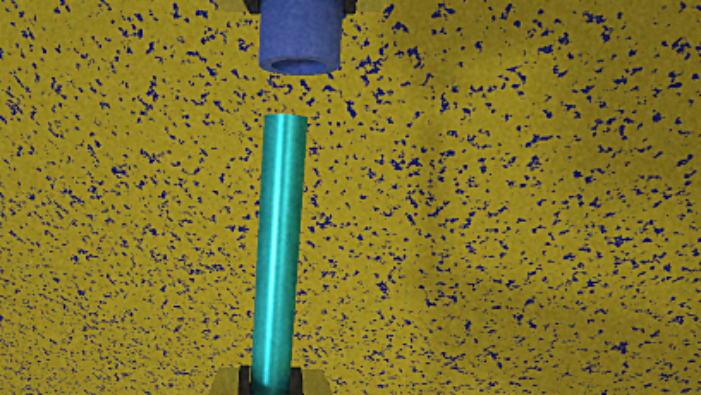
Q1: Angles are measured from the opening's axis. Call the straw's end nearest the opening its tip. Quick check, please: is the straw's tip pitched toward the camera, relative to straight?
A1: Yes
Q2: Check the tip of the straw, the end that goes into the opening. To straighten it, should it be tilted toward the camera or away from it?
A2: Away from it
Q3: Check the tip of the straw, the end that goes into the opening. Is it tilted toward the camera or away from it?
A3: Toward the camera
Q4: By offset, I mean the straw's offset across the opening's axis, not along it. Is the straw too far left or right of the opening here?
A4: left
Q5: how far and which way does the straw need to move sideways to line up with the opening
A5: 2.1 mm right
